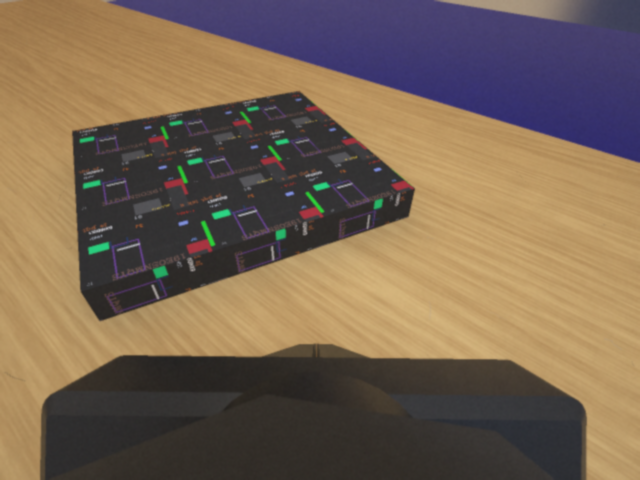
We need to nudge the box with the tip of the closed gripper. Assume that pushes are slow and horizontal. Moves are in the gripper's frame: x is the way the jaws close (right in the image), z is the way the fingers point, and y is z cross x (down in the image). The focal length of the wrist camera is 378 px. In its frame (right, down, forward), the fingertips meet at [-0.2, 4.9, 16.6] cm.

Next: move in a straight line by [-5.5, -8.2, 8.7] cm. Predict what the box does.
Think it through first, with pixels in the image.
The push goes from [316, 351] to [236, 191].
In the image, it goes mostly up.
The center of mass is at [229, 171].
The push's line passes through the center of mass.
Pushing up, through the center of mass, slides it with almost no turn.
Answer: It slides along with almost no turn.

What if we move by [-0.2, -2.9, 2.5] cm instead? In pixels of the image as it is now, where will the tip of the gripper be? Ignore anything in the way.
[313, 280]
